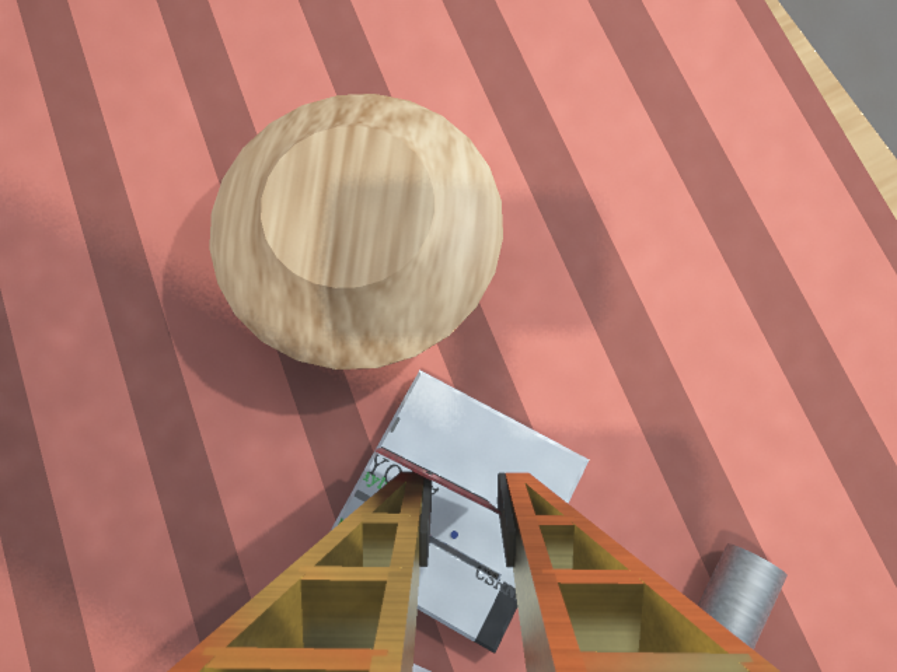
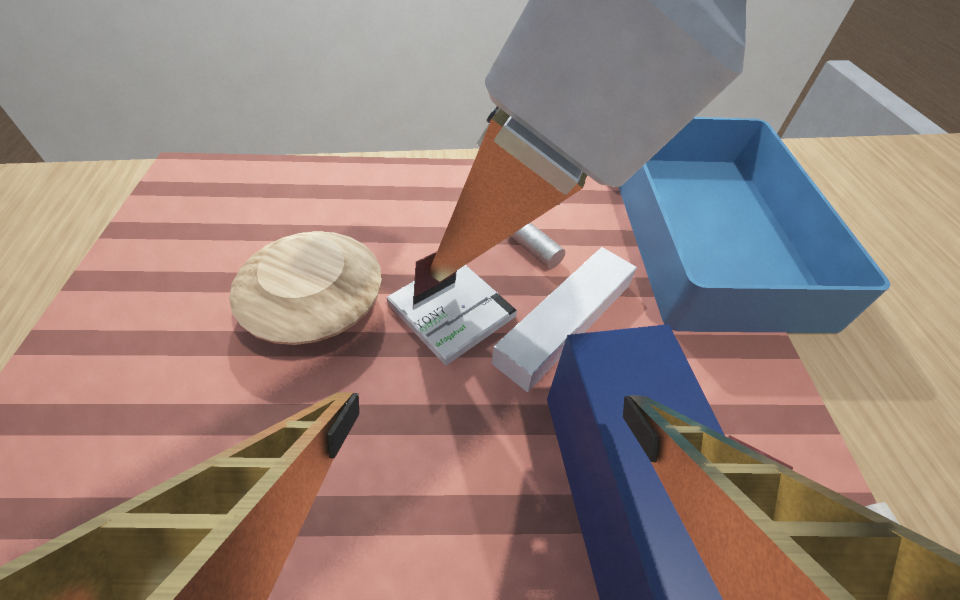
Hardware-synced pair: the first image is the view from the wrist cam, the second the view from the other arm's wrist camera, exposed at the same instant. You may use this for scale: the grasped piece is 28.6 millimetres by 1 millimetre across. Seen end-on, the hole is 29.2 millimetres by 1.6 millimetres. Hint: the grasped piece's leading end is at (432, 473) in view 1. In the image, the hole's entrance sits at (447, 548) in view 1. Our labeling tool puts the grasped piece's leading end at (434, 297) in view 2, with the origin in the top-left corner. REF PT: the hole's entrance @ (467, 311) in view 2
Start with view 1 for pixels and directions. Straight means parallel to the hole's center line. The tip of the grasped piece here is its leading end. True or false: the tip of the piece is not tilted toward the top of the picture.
False
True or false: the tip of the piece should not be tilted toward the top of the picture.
True
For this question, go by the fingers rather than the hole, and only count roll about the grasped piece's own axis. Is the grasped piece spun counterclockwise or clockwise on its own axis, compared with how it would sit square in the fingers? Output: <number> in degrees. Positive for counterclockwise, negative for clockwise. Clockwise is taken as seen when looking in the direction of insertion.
-26
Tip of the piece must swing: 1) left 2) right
2
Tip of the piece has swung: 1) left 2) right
1
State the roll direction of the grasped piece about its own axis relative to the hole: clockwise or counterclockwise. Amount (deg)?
2 deg counterclockwise
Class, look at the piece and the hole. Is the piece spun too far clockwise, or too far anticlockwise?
anticlockwise
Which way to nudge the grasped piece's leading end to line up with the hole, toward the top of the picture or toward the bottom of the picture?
down
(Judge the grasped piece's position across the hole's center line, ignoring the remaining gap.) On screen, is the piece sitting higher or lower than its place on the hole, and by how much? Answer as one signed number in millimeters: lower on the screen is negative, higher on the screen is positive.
+18.4 mm
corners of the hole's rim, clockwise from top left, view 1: (398, 517), (500, 575), (497, 581), (395, 523)
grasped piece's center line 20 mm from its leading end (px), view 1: (436, 478)
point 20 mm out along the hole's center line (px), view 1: (444, 555)
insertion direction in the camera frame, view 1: [0.03, 0.23, 0.97]
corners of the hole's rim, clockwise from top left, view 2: (446, 323), (486, 297), (488, 298), (447, 325)
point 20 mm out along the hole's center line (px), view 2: (468, 287)
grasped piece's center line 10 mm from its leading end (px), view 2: (435, 285)
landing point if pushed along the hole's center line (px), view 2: (434, 305)
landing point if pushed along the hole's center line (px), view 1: (434, 474)
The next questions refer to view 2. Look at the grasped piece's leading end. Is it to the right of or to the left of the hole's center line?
left
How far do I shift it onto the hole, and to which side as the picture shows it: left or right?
18.2 mm to the right
